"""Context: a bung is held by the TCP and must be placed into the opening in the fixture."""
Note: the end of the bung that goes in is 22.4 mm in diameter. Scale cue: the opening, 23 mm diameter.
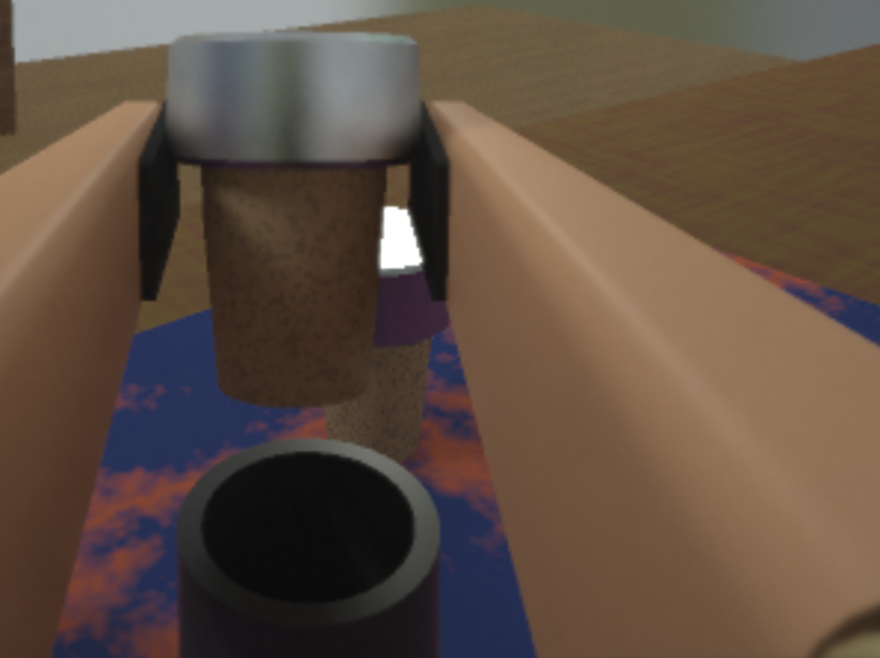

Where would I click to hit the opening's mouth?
(308, 519)
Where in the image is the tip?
(293, 383)
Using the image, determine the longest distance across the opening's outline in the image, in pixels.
214 px
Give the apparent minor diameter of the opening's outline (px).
152 px
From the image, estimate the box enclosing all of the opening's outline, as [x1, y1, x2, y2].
[201, 451, 414, 603]
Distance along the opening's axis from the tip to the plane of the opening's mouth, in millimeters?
8.5 mm
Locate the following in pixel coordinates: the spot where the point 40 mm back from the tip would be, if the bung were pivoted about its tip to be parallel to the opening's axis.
(291, 52)
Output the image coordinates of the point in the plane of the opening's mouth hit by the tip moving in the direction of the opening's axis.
(294, 450)
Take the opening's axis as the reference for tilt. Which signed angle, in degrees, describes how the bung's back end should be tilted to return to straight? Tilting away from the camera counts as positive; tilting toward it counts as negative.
-14°
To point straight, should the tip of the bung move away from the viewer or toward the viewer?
away
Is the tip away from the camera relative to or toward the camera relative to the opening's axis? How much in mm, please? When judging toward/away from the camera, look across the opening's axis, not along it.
away, 11.6 mm
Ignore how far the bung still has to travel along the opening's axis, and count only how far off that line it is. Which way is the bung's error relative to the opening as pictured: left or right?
Left
